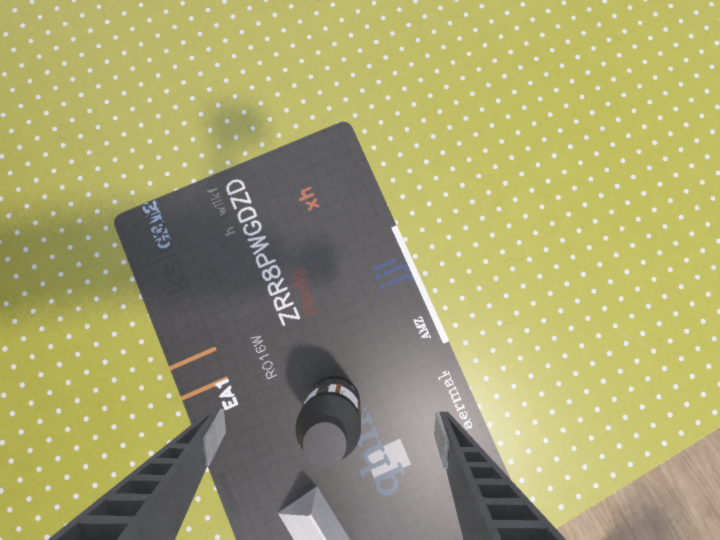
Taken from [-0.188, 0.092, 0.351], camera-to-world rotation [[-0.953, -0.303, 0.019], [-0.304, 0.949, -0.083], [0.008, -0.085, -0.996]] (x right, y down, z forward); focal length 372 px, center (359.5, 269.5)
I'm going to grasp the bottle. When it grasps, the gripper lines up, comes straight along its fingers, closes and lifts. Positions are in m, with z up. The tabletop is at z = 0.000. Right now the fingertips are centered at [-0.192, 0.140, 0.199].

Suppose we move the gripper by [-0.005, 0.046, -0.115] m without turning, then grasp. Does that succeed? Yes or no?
Yes

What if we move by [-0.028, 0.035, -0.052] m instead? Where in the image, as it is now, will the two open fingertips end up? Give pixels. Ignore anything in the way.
[288, 471] and [446, 472]

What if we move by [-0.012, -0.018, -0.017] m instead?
[278, 375] and [464, 378]
